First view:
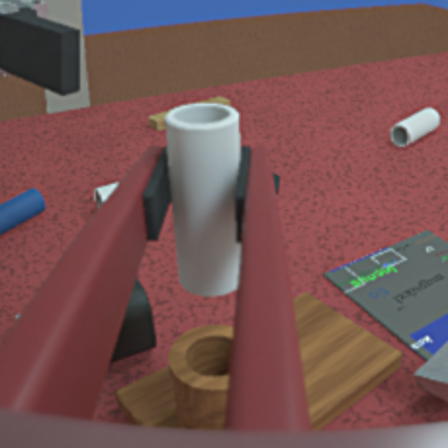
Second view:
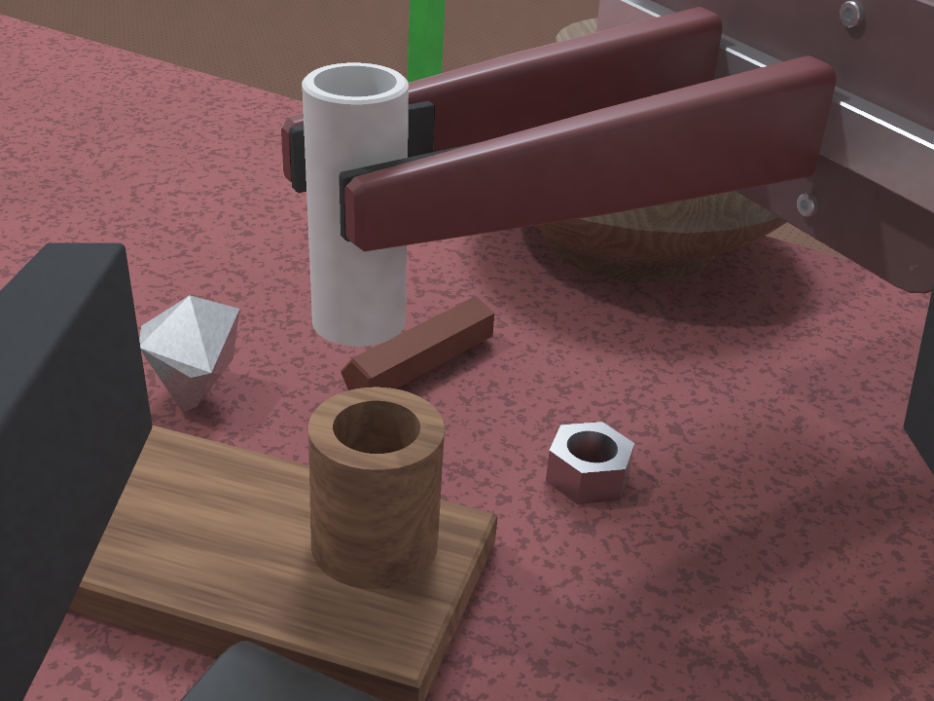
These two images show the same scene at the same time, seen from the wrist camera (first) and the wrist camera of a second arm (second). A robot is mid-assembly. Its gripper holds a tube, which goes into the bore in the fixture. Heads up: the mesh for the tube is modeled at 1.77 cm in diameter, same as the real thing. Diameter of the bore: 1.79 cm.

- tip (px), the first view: (210, 276)
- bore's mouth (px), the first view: (215, 355)
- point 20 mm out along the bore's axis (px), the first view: (211, 305)
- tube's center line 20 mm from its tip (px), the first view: (207, 214)
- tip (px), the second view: (359, 320)
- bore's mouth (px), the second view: (376, 426)
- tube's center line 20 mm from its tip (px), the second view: (357, 226)
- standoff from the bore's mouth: 26.8 mm
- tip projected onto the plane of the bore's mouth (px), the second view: (358, 432)
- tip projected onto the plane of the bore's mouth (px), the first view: (215, 345)
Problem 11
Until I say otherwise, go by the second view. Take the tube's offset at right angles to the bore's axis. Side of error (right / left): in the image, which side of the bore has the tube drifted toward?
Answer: Left
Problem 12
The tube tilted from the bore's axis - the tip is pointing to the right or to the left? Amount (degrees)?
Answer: 1 deg right
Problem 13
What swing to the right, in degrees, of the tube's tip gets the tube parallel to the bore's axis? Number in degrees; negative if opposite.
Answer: -1
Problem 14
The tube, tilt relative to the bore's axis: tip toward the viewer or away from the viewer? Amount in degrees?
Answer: 1 deg away
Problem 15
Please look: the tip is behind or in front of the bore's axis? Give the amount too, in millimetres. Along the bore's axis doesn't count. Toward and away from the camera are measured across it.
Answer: 2.1 mm in front
